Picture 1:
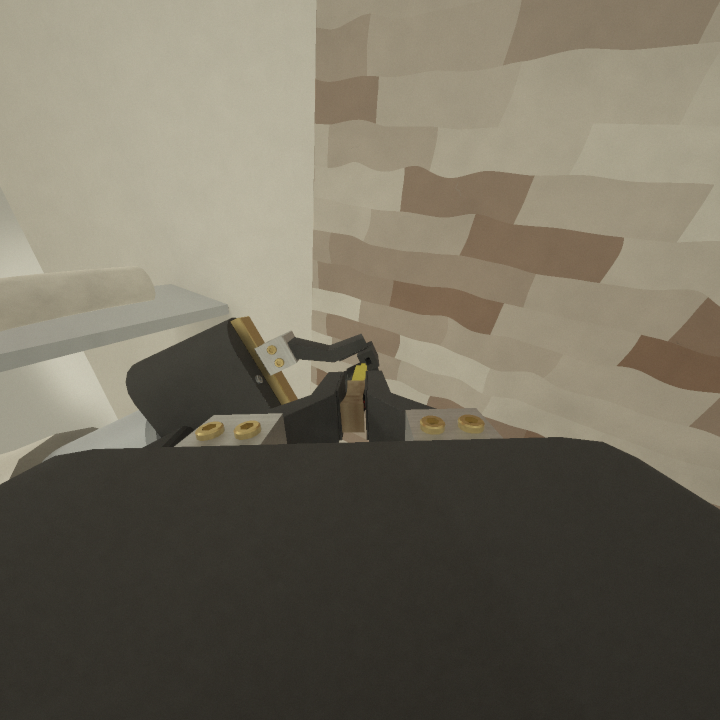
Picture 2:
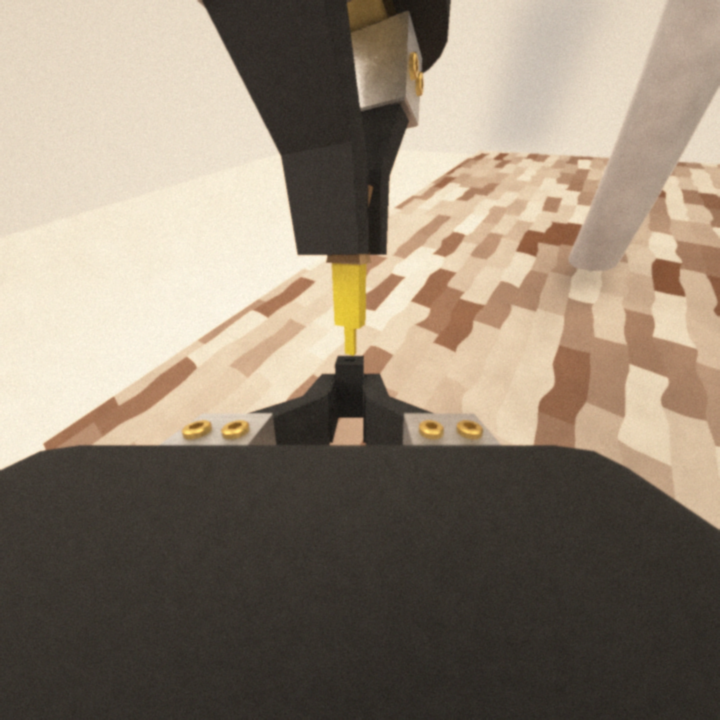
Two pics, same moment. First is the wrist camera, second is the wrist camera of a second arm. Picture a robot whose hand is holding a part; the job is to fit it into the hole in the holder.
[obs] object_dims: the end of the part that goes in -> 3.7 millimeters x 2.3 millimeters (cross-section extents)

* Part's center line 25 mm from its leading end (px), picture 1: (359, 386)

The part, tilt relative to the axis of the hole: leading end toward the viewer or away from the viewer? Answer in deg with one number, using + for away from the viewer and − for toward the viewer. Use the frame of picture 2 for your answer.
4.1

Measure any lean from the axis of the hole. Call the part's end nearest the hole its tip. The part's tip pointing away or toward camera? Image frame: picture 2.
away
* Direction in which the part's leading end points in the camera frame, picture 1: [0.06, -0.32, 0.94]
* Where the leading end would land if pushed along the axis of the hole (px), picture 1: (363, 364)
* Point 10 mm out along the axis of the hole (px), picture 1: (368, 366)
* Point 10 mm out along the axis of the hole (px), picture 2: (349, 335)
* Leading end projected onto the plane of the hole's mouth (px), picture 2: (351, 363)
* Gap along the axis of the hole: 3.8 mm

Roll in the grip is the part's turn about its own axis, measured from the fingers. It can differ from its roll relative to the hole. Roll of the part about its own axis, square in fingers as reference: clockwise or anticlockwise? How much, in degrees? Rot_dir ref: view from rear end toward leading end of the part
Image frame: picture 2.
Can't tell exactly from this view: probably between 26.0 deg clockwise and 10.0 deg anticlockwise. I'd look again from closer, or from another side.
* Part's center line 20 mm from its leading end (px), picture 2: (349, 299)
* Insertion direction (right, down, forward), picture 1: [0.00, -0.28, 0.96]
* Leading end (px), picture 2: (350, 353)

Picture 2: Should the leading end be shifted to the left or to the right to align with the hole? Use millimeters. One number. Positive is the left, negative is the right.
0.4
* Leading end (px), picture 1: (363, 366)

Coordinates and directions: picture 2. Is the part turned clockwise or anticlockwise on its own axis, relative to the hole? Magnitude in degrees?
Hard to tell from this view: probably between 27.0 deg clockwise and 9.0 deg anticlockwise. A closer look or another angle would help.
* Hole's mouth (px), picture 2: (349, 359)

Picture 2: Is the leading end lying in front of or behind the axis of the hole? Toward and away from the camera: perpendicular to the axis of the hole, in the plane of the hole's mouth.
In front

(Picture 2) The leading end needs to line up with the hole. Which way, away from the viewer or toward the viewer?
Away
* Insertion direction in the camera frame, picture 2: [0.00, 0.93, 0.38]
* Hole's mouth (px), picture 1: (368, 361)

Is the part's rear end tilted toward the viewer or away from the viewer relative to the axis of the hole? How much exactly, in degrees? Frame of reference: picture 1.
Away, 2.8 deg
